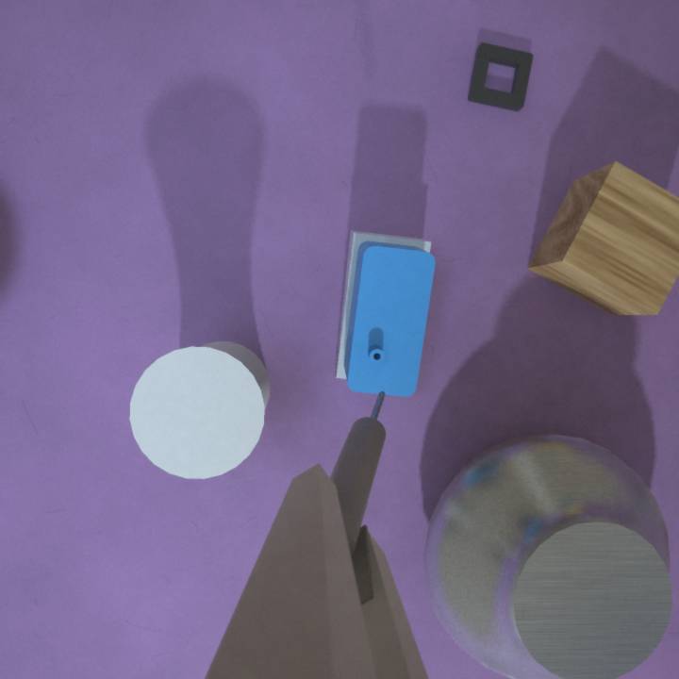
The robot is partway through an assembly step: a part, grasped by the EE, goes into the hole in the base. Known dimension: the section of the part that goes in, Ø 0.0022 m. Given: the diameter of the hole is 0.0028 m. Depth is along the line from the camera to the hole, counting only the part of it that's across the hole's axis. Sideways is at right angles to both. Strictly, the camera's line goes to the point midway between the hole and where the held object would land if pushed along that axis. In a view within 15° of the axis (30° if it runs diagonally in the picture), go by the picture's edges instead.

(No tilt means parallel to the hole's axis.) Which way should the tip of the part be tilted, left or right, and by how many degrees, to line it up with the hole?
Left, 13 degrees
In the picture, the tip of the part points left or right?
right
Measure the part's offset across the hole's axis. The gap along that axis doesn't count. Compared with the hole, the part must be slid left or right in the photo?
Right
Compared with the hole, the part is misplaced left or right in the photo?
Left
